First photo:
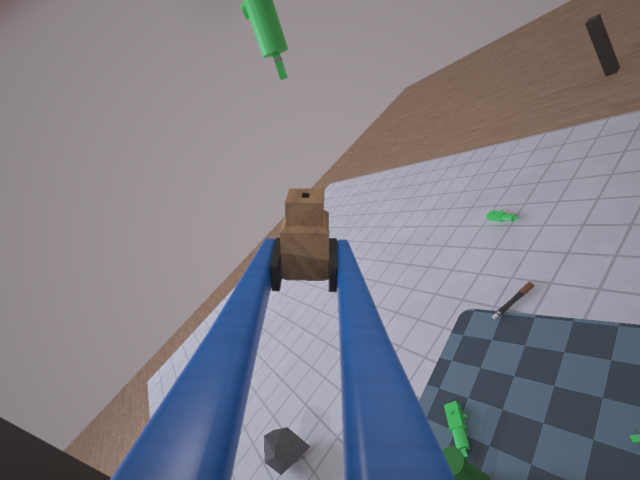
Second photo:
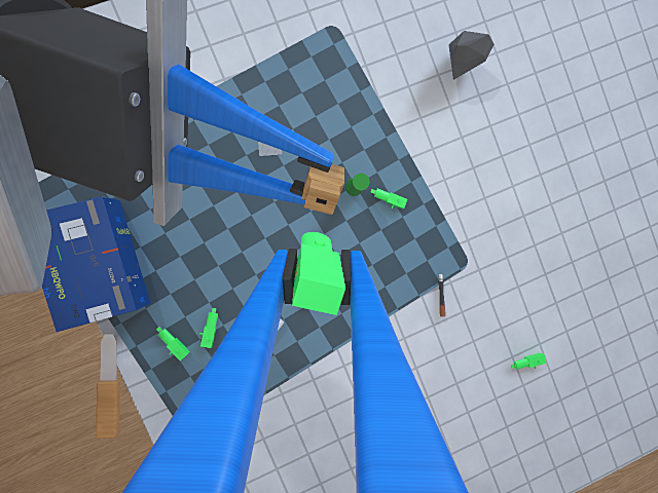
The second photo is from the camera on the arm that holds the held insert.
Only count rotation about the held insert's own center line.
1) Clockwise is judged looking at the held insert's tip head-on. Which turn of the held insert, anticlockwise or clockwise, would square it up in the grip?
Clockwise
